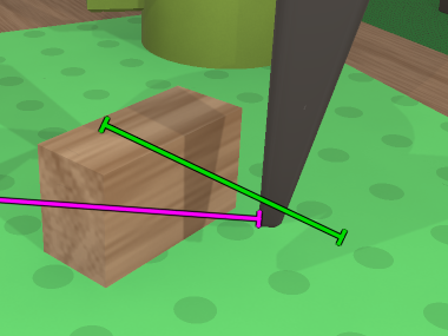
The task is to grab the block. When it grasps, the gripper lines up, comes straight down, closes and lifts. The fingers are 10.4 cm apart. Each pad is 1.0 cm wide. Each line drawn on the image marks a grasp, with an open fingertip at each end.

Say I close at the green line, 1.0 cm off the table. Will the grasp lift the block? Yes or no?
Yes
